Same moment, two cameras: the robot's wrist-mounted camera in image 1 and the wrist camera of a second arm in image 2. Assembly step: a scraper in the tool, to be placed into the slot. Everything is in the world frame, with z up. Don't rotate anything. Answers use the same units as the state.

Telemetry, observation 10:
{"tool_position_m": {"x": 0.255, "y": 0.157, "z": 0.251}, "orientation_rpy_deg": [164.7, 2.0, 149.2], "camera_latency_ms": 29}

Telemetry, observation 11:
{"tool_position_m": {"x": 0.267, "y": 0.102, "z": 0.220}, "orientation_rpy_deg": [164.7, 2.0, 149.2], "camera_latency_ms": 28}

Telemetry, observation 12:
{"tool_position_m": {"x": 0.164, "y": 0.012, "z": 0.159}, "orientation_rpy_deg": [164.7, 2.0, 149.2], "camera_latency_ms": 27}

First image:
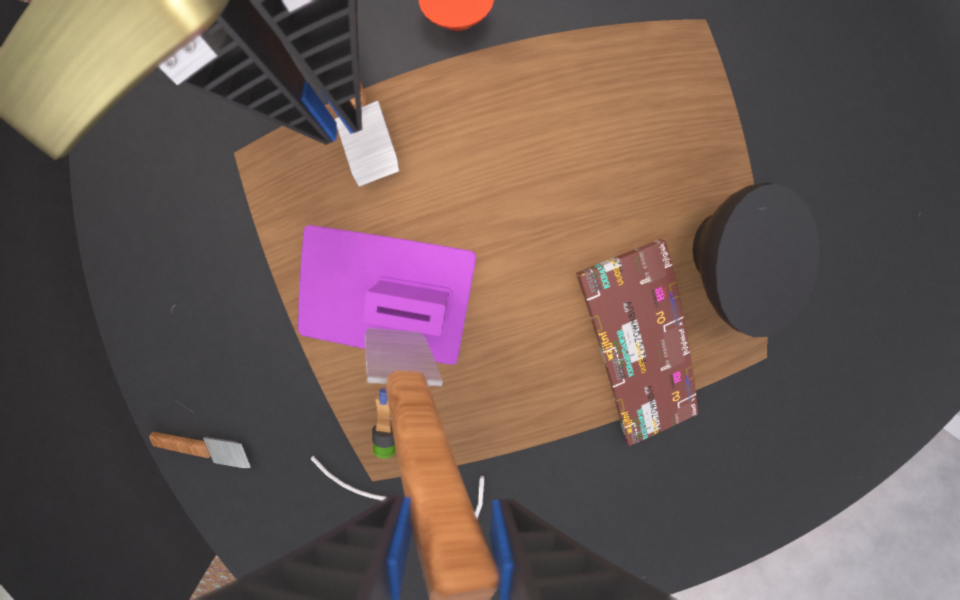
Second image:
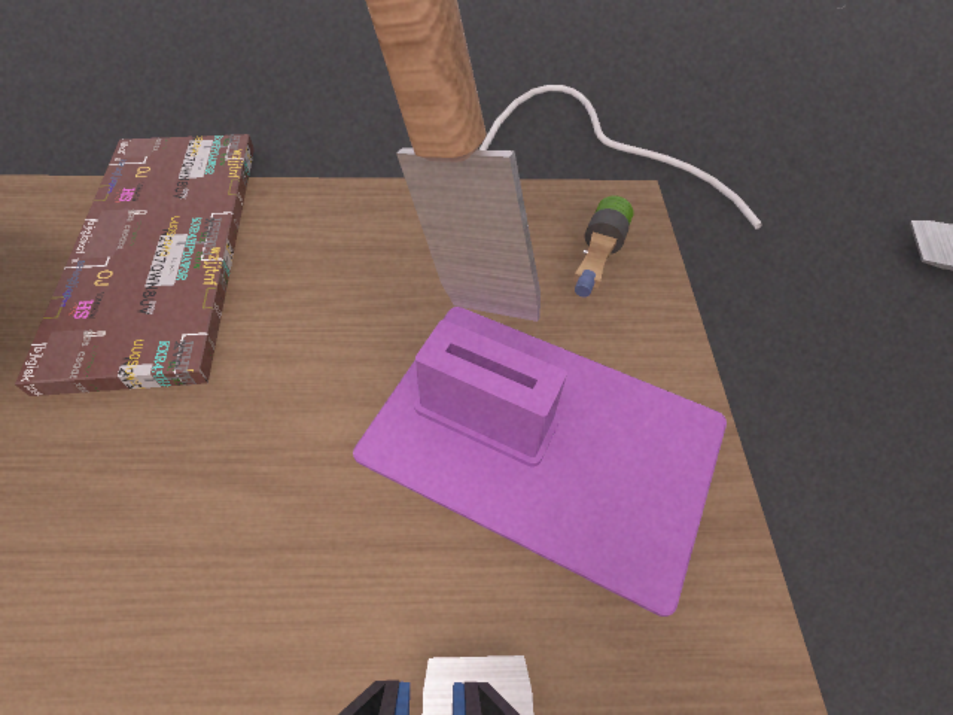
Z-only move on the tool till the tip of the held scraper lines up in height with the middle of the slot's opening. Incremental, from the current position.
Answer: {"x": 0.000, "y": 0.000, "z": -0.024}

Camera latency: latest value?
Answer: 27 ms

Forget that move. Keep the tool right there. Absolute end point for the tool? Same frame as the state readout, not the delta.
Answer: {"x": 0.164, "y": 0.012, "z": 0.159}

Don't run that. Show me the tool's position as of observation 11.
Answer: {"x": 0.267, "y": 0.102, "z": 0.220}
